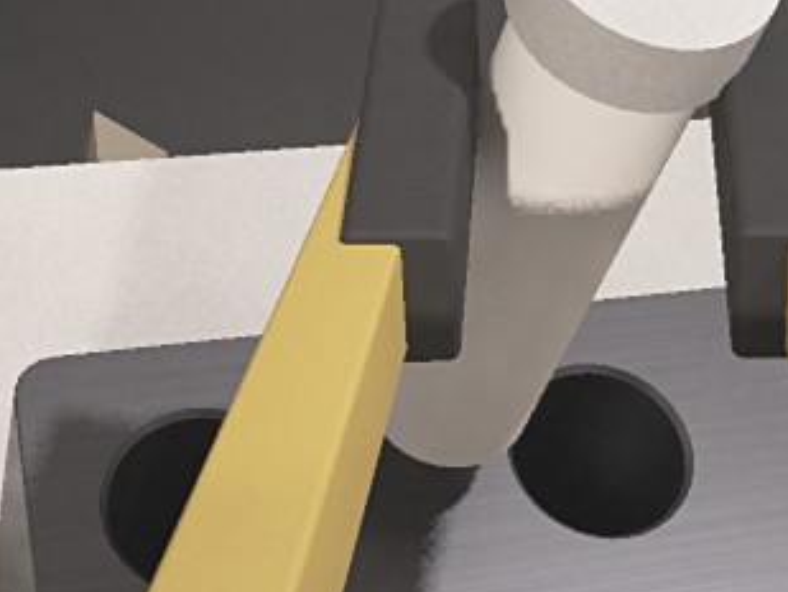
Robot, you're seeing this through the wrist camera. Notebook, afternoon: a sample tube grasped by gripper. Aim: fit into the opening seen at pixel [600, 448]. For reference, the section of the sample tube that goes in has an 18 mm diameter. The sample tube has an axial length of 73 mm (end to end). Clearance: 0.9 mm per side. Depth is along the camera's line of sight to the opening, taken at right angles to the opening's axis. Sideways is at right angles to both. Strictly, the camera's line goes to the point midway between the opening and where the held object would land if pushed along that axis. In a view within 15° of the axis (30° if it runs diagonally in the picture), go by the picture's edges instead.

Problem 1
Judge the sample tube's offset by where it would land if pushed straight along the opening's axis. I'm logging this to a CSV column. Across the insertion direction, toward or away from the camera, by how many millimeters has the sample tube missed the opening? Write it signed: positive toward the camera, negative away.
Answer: 8.0
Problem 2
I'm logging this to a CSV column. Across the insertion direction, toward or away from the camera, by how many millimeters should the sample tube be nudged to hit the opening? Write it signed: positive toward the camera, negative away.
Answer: -8.0
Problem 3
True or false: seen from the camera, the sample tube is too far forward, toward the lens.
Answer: True
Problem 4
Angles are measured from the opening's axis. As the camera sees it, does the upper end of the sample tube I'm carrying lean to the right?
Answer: Yes
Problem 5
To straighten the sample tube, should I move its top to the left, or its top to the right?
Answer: Top to the left
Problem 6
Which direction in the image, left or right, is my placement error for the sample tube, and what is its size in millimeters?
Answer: Left, 17.7 mm
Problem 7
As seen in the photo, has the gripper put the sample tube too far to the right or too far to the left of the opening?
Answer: It has put it too far to the left.
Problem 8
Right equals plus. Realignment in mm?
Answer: 17.7 mm
